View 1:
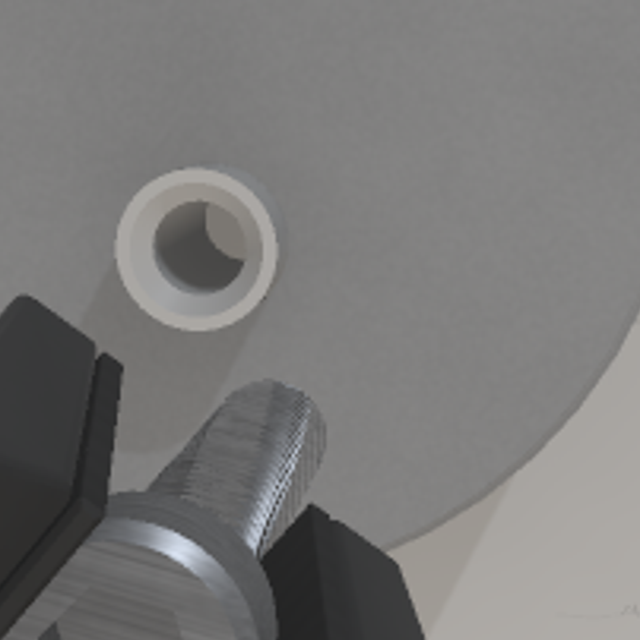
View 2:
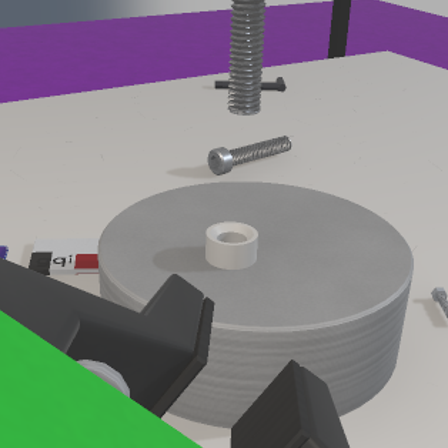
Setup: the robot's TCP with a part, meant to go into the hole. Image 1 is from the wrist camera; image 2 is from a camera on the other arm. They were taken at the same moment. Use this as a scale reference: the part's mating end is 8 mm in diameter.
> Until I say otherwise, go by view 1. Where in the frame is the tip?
(270, 435)

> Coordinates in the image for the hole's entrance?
(195, 250)

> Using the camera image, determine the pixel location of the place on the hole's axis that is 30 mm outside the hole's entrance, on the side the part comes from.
(121, 296)

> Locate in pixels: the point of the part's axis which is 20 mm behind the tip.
(220, 508)

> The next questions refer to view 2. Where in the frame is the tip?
(243, 110)

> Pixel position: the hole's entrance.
(232, 233)

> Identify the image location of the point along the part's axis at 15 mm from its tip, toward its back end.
(246, 45)

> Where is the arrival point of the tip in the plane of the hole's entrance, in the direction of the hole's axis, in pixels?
(237, 258)

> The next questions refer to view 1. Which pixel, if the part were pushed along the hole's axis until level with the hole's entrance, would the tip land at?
(334, 340)

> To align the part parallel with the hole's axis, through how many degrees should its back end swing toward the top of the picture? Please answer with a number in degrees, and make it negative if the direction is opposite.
0

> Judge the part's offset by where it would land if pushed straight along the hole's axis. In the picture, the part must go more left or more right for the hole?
More left

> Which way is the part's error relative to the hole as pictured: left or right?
Right

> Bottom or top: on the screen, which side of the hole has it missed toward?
bottom

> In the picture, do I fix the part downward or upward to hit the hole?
Fix it upward in the picture.
